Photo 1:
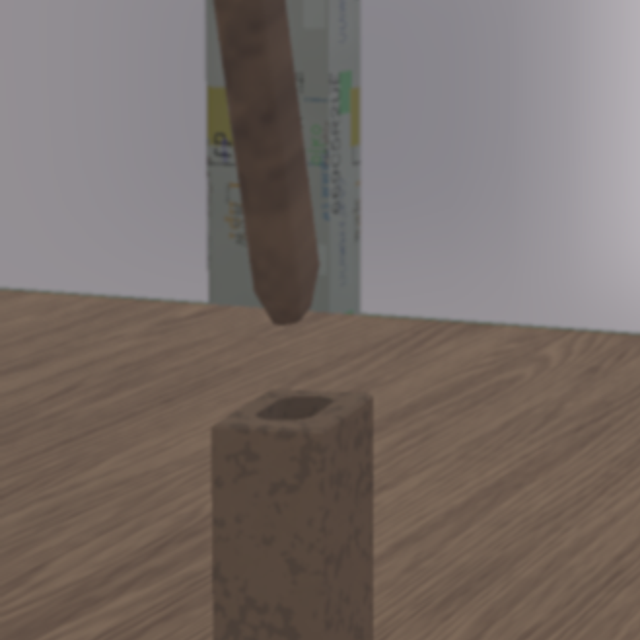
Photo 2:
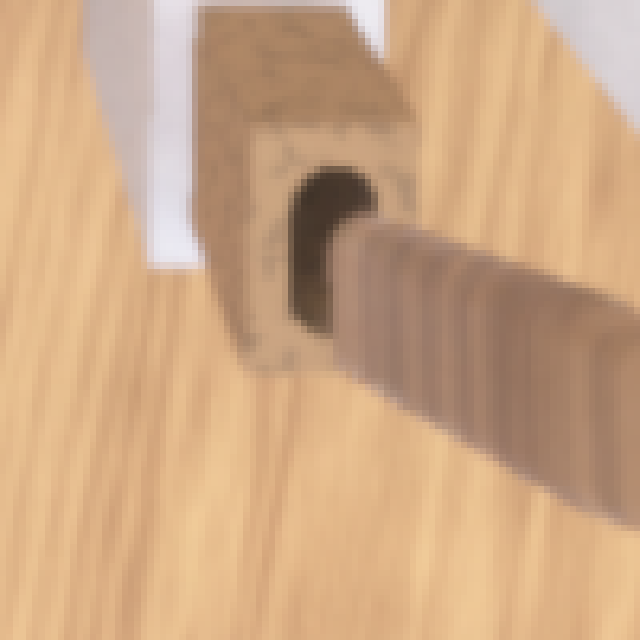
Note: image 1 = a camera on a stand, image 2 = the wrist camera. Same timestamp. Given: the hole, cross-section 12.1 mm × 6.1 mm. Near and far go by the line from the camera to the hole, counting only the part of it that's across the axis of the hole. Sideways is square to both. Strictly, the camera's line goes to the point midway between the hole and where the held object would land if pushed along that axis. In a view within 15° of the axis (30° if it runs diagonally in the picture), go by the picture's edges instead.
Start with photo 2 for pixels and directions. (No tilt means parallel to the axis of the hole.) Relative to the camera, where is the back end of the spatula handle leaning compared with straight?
Toward the camera
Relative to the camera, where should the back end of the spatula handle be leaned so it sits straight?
Away from the camera
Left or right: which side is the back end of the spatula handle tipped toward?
Right
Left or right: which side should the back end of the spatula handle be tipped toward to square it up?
Left
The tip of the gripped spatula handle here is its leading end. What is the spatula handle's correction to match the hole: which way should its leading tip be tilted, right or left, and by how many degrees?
Right, 8 degrees
